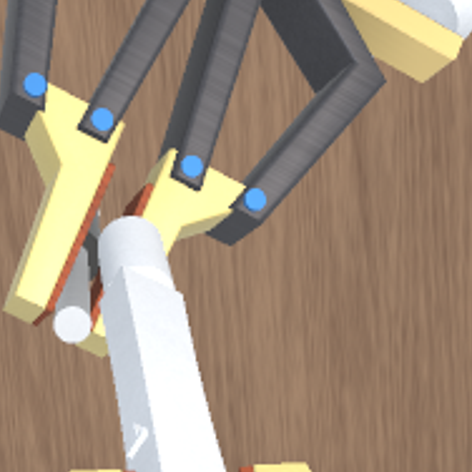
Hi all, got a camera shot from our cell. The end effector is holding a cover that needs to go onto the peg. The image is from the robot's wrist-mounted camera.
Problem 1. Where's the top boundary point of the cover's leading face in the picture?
(131, 215)
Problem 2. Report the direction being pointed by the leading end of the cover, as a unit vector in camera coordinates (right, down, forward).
[-0.06, -0.60, 0.80]
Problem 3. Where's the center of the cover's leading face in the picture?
(129, 246)
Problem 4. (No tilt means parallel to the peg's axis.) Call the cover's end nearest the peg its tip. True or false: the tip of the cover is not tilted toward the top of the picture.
False
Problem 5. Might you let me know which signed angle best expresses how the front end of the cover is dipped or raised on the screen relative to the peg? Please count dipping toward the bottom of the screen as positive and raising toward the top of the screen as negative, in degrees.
-14°
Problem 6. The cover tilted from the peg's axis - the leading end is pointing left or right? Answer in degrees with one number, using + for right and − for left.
-3
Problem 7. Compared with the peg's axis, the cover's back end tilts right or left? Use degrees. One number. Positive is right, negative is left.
3
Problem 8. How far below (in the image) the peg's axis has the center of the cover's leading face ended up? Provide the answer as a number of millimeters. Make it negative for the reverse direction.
-17.6
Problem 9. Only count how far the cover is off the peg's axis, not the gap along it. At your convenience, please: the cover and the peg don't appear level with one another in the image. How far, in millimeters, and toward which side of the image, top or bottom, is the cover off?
Toward the top, 17.6 mm
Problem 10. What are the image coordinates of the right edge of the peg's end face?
(91, 324)
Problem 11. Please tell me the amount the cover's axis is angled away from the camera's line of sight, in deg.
25
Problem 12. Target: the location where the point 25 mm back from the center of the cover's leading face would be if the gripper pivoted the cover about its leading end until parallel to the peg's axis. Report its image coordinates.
(136, 275)
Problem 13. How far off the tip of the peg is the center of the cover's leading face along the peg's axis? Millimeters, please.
Unclear from nearly end-on: probably 0 to 18 mm. A side view would settle it.
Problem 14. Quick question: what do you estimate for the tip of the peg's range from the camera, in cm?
23.2 cm
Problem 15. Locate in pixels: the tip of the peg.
(72, 325)
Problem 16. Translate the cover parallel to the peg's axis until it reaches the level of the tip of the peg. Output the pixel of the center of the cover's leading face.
(126, 232)
